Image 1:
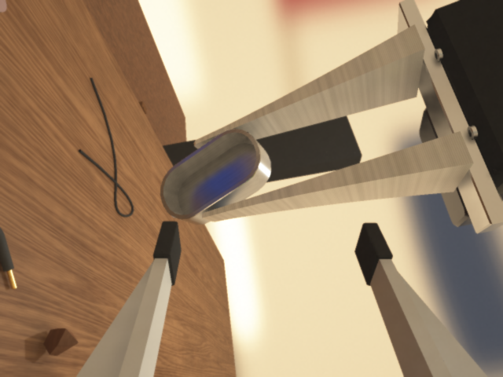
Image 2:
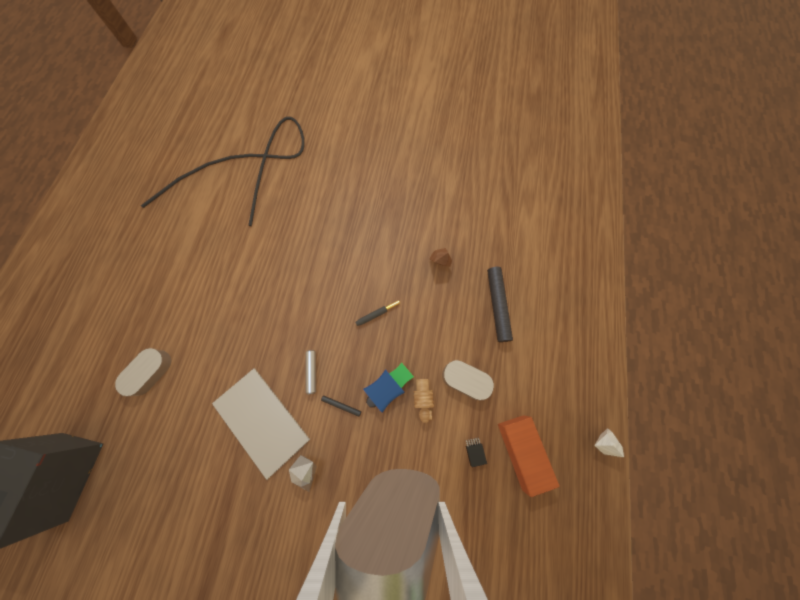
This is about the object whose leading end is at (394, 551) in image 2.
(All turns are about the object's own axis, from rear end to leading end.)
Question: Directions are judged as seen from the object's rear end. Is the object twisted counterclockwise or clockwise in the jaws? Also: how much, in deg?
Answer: clockwise, 18°

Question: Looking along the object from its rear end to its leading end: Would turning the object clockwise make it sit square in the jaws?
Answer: no

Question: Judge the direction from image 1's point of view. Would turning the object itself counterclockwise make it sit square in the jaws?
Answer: no
